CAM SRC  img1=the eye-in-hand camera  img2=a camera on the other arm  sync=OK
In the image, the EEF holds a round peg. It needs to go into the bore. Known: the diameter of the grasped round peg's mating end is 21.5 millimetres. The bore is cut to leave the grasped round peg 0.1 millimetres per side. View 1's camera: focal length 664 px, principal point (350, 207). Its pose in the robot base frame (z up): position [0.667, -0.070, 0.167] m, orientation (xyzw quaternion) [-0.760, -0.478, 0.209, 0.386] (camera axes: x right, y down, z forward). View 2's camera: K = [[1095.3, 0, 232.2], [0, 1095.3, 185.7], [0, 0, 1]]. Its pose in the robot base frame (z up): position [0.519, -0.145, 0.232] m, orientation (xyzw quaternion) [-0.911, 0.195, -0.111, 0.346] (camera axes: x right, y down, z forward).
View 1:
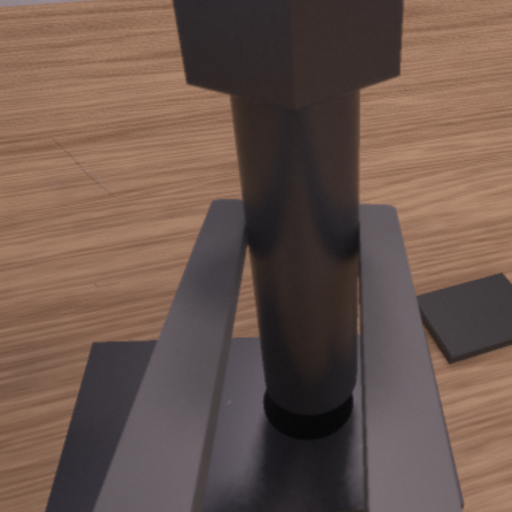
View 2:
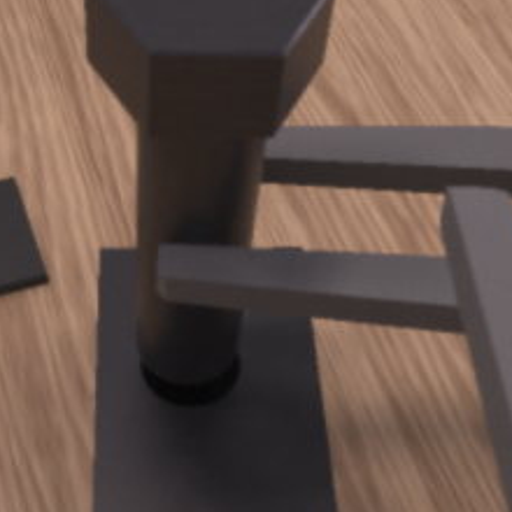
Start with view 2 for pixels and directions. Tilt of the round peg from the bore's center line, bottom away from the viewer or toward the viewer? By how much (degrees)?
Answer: 3° away
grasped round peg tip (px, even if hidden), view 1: (311, 378)
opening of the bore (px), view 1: (308, 400)
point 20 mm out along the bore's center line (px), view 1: (309, 344)
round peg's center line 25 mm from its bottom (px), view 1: (307, 303)
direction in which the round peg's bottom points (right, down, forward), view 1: [0.00, 0.79, 0.62]
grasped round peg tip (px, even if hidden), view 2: (187, 342)
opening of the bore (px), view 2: (190, 363)
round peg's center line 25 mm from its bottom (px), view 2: (192, 274)
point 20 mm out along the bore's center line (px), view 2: (194, 308)
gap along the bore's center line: 7.1 mm
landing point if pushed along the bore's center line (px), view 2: (186, 360)
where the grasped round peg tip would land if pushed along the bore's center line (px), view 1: (310, 396)
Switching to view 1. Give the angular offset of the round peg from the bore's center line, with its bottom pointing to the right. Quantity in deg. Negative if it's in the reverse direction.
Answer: 3
